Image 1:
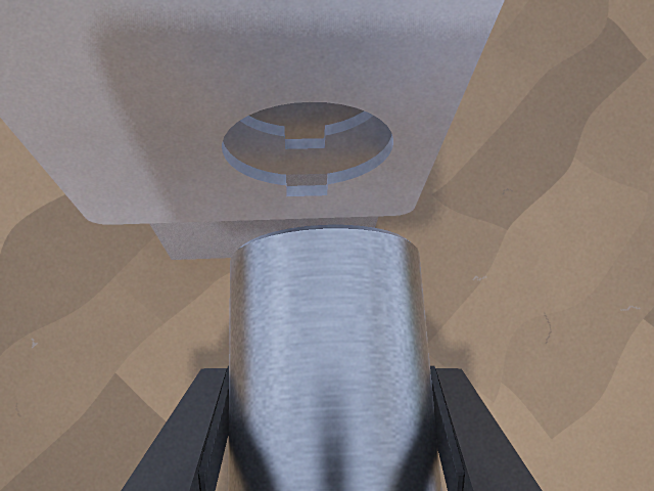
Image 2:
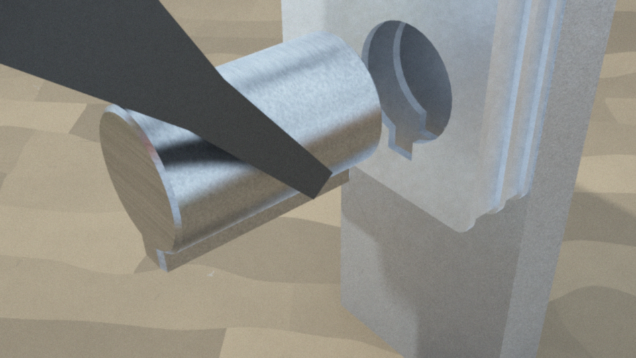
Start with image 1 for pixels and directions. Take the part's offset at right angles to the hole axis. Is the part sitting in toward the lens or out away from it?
in
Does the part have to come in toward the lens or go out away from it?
out
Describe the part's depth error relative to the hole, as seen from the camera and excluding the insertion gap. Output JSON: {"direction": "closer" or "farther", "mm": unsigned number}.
{"direction": "closer", "mm": 6}
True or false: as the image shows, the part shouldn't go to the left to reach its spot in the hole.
False
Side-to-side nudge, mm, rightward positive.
-2 mm
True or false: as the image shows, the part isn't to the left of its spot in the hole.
True
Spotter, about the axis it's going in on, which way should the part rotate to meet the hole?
Clockwise
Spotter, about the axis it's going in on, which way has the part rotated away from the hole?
Counterclockwise
